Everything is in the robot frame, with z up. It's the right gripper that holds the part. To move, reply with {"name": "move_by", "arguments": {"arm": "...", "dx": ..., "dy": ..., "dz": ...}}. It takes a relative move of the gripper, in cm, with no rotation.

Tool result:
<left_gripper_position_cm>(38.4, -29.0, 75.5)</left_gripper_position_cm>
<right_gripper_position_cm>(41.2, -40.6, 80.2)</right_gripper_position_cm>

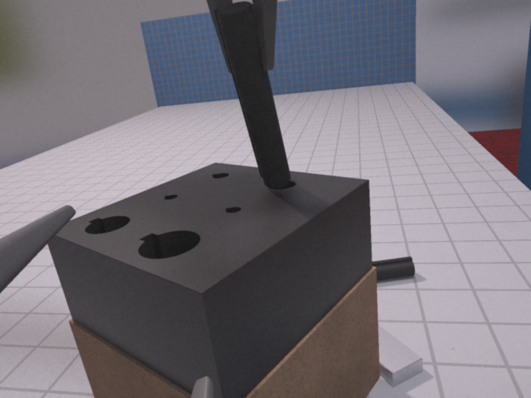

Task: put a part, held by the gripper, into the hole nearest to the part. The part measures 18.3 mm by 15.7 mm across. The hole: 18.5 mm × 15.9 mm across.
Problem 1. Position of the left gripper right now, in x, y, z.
(38.4, -29.0, 75.5)
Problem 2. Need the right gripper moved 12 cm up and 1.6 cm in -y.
{"name": "move_by", "arguments": {"arm": "right", "dx": 0.0, "dy": -1.6, "dz": 12.0}}
